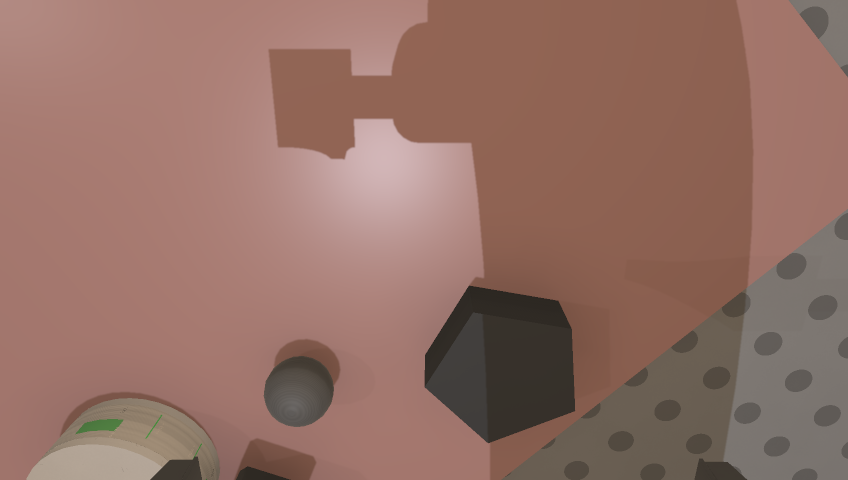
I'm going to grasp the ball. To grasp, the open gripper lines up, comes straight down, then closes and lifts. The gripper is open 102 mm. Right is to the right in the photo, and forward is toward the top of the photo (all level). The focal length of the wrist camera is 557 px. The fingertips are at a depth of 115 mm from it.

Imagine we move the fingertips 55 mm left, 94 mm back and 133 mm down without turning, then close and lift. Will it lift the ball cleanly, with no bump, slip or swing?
No

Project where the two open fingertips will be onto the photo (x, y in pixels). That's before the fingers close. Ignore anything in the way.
(219, 418) and (427, 419)

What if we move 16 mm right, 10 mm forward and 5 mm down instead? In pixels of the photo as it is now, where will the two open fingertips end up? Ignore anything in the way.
(281, 418) and (769, 419)

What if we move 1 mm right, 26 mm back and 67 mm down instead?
(290, 383) and (594, 384)

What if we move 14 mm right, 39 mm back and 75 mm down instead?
(334, 400) and (620, 401)
